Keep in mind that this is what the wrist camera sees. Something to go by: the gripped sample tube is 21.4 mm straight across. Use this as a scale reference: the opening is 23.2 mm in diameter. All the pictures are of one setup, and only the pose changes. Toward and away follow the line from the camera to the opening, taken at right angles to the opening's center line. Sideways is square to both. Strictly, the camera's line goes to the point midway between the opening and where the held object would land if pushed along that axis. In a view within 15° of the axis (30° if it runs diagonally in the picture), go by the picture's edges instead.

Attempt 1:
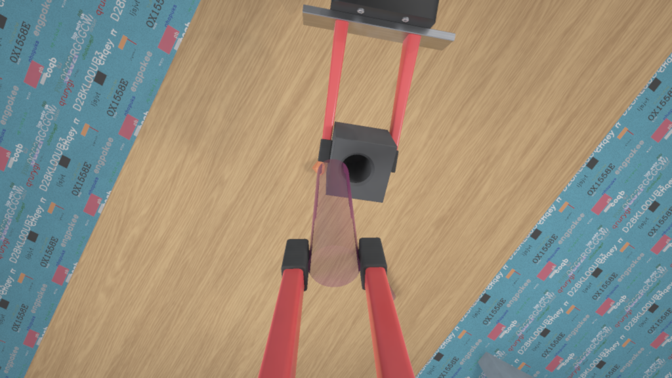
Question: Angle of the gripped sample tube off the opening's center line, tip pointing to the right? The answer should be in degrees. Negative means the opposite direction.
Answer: 0
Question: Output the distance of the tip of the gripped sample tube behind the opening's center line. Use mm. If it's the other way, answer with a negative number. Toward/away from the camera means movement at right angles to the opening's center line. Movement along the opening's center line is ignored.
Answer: -7.9
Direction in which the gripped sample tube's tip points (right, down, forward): [-0.01, -0.44, 0.90]
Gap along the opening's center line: 19.9 mm

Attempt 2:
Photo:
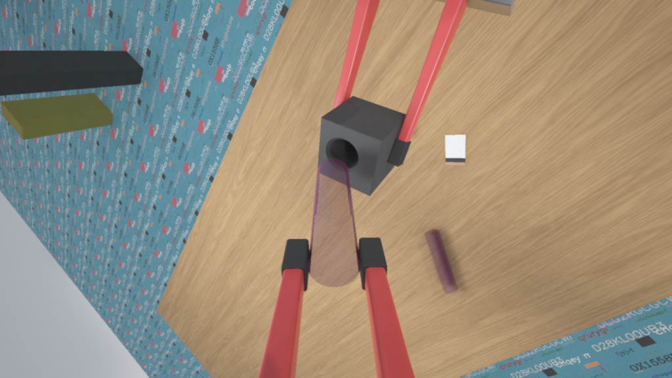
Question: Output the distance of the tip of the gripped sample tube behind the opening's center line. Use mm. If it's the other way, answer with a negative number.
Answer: 4.9
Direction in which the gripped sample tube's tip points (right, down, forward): [-0.02, -0.44, 0.90]
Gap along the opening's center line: 13.2 mm

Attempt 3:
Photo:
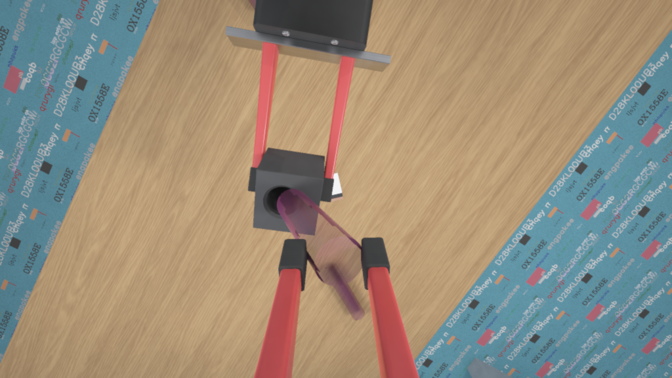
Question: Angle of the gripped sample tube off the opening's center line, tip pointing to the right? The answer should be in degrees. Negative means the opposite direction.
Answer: -14
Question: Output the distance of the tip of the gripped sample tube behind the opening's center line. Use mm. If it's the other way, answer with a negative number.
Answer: -3.4
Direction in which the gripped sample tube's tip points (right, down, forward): [-0.32, -0.20, 0.93]
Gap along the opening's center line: 4.5 mm

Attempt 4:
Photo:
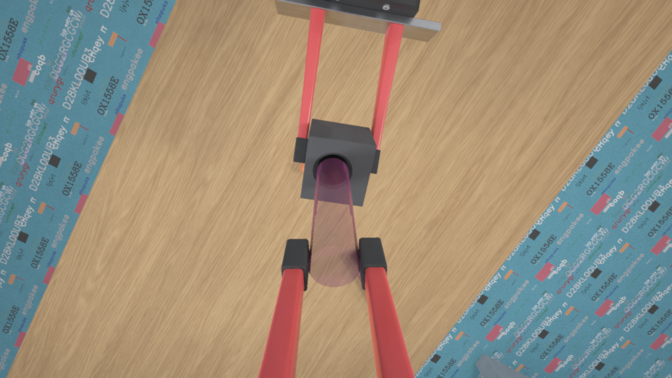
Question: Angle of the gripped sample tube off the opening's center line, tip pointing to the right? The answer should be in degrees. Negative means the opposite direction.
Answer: 0
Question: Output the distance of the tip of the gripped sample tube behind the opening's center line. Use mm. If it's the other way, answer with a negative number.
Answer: 0.0
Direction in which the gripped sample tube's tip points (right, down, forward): [-0.02, -0.44, 0.90]
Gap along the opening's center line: 1.9 mm

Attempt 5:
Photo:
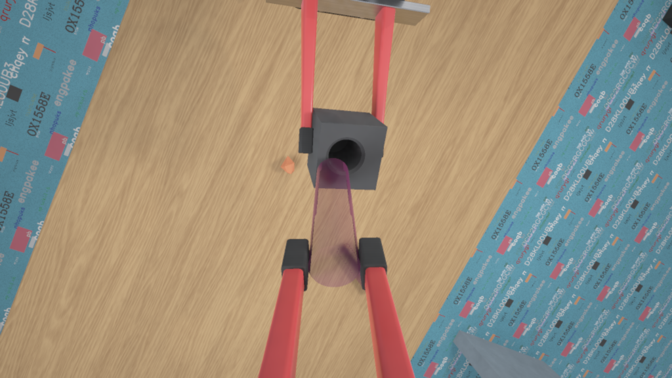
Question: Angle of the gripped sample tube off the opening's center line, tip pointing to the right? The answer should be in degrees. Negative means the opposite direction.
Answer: 9
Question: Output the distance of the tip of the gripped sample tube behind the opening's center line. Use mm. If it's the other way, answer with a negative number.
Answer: 4.5
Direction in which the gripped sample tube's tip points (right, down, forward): [-0.02, -0.44, 0.90]
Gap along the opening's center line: 2.4 mm

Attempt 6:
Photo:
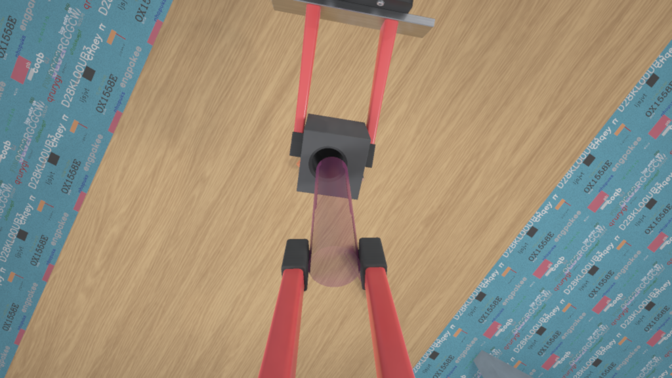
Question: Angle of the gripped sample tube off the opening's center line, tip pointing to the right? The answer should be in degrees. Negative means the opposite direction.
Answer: 0
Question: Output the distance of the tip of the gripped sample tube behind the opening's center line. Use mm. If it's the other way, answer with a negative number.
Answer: 1.6
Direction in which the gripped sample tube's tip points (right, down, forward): [-0.02, -0.45, 0.89]
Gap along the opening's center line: 7.7 mm

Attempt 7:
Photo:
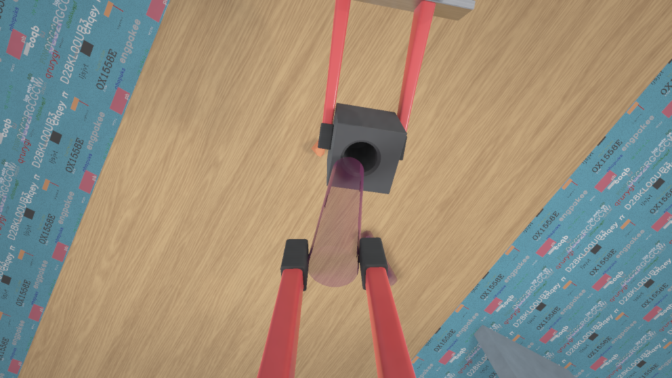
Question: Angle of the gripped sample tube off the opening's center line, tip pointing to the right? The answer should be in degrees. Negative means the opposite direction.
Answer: 6
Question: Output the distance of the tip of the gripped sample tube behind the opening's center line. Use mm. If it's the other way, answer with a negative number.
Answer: 6.5
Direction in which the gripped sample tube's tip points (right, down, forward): [0.10, -0.45, 0.89]
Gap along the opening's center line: 2.3 mm

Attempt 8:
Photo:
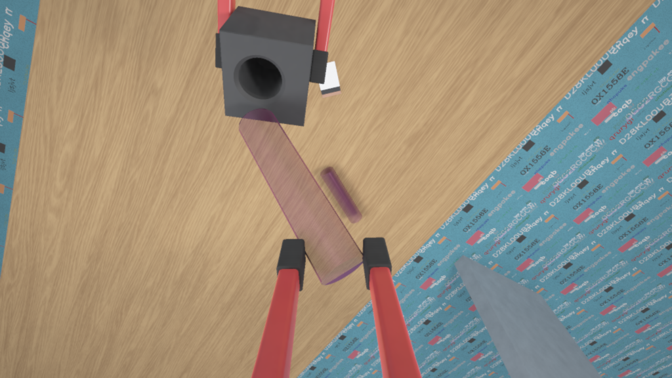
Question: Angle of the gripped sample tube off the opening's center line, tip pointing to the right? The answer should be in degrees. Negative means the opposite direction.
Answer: -32
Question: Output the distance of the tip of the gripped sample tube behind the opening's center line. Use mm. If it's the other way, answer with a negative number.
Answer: 21.5
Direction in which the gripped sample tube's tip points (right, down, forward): [-0.49, -0.74, 0.46]
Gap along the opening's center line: 6.2 mm
